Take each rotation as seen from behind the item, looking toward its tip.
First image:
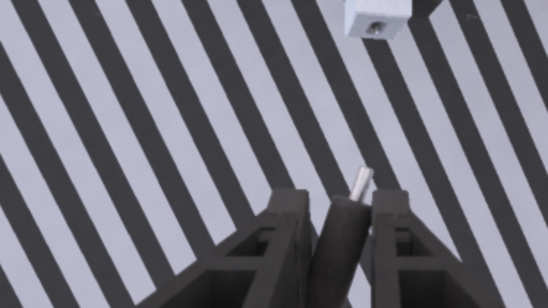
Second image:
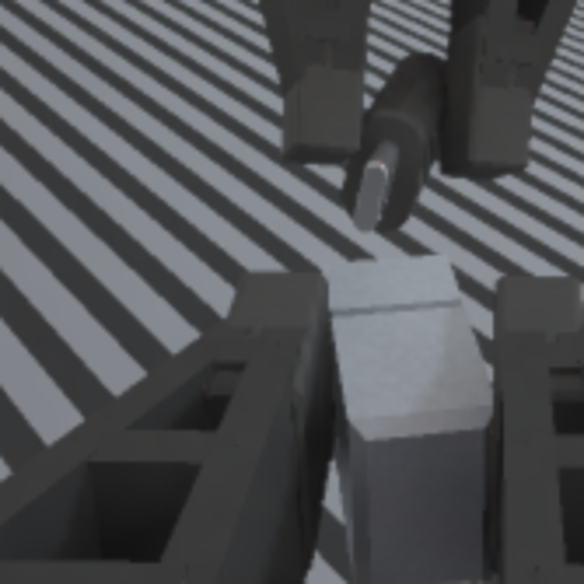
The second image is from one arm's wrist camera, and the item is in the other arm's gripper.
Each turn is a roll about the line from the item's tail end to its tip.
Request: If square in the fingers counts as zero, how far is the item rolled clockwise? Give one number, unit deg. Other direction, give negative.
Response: -4
